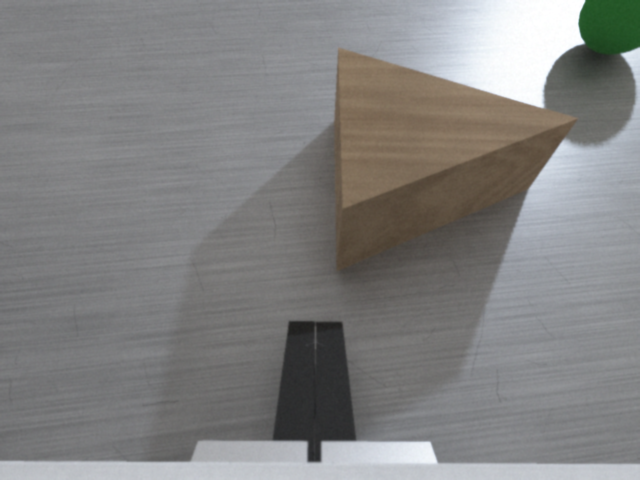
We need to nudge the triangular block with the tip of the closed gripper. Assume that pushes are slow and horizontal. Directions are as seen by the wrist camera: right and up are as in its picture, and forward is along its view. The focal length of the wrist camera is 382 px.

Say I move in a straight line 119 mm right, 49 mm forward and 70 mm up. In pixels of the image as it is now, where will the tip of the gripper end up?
(611, 136)

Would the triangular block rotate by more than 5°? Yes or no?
No

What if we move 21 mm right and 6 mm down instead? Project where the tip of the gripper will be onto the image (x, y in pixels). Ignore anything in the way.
(389, 363)

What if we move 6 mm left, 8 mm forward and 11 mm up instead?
(294, 296)

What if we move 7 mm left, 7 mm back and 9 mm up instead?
(286, 312)

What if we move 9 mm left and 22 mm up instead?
(281, 263)

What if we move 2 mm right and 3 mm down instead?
(322, 351)
